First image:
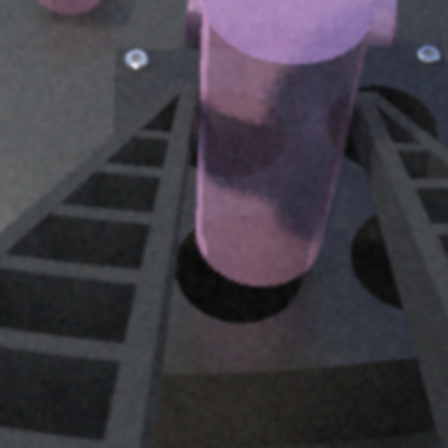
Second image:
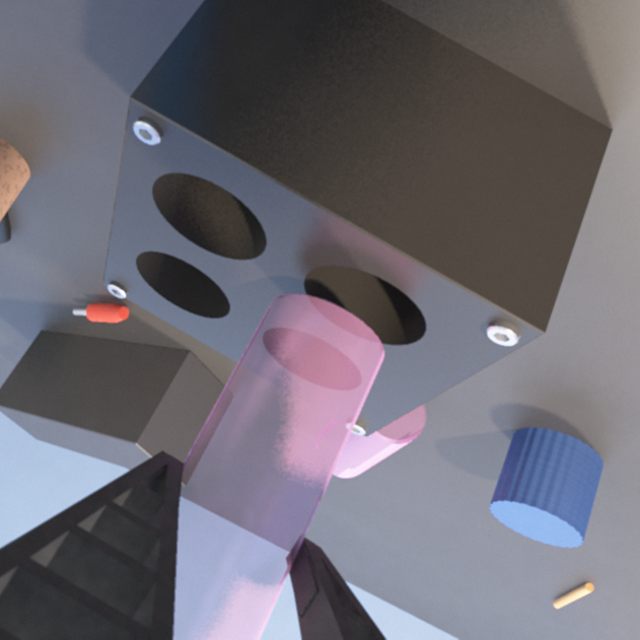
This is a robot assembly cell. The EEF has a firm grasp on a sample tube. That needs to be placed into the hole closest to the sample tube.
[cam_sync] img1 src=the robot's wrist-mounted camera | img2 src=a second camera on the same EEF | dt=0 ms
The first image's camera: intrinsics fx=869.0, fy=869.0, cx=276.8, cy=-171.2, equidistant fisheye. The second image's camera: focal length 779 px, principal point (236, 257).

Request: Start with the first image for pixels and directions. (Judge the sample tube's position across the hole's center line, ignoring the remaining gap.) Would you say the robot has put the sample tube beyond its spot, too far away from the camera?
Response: Yes
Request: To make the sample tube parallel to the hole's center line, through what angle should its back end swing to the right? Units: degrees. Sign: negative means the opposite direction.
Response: 0.0
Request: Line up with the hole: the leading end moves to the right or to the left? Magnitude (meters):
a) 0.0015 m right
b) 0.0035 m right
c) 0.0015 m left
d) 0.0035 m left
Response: d
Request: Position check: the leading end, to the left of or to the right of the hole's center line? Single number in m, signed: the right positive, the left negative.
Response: 0.0035
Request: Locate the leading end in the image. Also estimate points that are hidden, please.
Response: (259, 234)
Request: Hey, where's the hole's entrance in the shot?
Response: (239, 267)
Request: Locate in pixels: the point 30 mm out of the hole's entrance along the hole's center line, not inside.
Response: (246, 194)
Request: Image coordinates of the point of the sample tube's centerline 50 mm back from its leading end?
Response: (277, 88)
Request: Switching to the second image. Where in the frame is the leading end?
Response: (327, 328)
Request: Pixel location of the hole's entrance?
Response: (363, 307)
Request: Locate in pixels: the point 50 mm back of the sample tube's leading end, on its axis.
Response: (223, 538)
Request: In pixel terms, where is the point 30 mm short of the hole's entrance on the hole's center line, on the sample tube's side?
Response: (307, 424)
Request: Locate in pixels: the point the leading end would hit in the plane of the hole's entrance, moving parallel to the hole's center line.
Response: (339, 304)
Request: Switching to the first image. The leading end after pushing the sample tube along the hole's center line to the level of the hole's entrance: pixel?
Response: (257, 249)
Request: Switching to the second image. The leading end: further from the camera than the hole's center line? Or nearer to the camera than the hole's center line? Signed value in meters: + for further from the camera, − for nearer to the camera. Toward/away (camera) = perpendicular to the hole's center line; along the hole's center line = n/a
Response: 0.0040
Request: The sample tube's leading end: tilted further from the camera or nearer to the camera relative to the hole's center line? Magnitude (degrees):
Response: 0.0°
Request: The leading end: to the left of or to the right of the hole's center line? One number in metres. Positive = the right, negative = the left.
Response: -0.0050
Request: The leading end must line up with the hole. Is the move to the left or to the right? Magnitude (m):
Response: Right, 0.0050 m
